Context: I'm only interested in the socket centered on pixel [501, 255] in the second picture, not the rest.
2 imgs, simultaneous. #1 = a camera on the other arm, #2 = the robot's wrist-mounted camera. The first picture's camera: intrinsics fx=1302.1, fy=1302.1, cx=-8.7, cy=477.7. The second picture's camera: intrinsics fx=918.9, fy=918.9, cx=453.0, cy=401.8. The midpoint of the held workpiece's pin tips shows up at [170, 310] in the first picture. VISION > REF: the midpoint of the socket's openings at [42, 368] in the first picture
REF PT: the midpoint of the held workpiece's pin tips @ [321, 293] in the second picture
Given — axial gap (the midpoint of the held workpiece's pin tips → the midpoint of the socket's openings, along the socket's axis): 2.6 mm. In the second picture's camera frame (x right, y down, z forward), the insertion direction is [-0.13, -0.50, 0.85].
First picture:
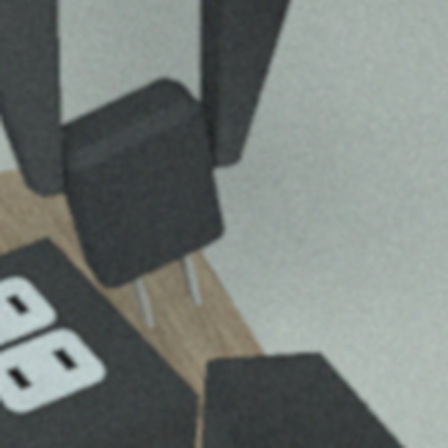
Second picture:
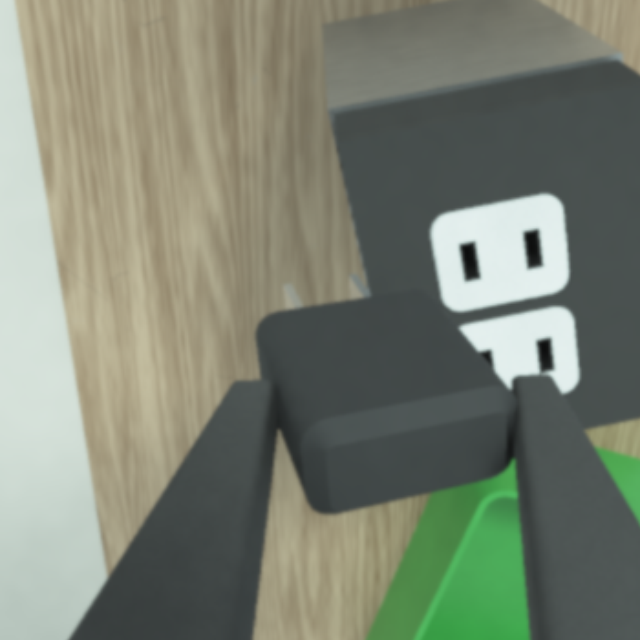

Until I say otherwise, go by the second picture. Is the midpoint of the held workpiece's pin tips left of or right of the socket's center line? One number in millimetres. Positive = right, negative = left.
-35.9
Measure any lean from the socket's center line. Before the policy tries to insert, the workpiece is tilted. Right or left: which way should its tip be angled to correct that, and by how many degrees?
Right, 12.4 degrees
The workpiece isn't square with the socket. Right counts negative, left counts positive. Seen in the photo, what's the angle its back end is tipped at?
-12.4°
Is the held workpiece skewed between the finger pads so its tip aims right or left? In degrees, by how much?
Left, 19.0 degrees
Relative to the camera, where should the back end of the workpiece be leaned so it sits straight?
Toward the camera
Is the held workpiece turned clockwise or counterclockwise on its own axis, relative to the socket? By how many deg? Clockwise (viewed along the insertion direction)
Clockwise, 8.4 degrees
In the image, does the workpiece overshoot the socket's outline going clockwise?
Yes.
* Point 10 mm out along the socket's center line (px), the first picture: [40, 337]
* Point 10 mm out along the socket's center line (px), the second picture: [511, 275]
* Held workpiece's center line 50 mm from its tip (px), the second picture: [399, 427]
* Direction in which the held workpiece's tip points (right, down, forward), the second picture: [-0.35, -0.49, 0.80]
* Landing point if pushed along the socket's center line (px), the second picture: [320, 288]
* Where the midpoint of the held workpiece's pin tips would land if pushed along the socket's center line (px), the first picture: [170, 318]
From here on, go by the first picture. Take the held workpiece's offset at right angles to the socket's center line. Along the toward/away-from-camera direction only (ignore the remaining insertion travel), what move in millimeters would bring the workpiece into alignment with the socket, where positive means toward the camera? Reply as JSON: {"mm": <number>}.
{"mm": 17.9}
